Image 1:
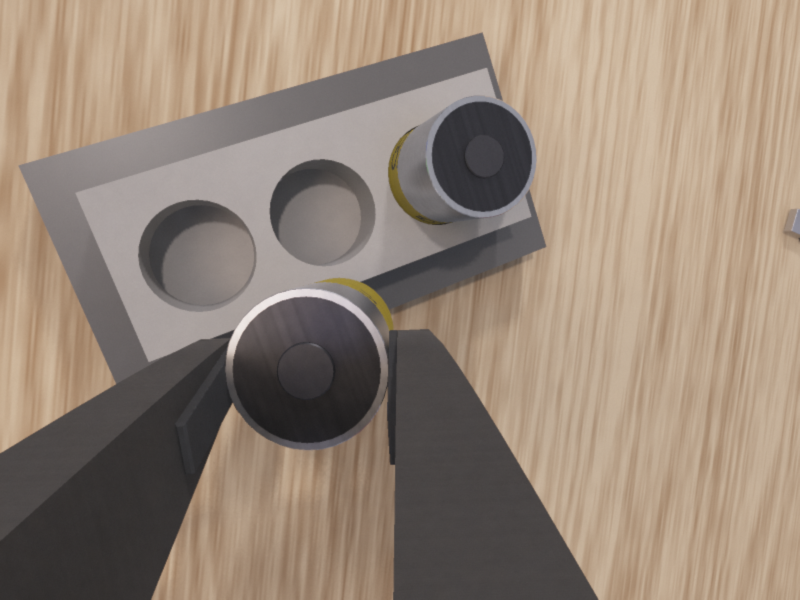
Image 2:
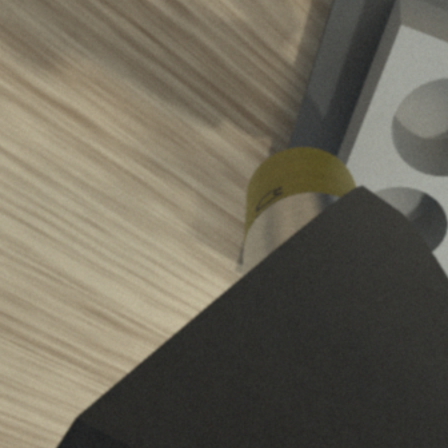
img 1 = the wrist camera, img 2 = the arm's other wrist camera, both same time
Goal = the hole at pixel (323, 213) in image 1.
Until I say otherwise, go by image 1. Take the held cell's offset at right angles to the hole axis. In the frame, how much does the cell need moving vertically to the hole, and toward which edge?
37 mm, toward the top edge
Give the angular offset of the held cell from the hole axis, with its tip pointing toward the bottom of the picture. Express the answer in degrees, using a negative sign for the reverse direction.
1
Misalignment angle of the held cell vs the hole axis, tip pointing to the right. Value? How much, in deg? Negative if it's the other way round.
16
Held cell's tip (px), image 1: [339, 331]
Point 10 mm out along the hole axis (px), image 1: [328, 211]
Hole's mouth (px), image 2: [398, 227]
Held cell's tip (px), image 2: [302, 198]
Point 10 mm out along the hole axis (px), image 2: [399, 246]
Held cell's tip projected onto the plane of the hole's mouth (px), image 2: [307, 174]
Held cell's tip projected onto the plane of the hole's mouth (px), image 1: [332, 326]
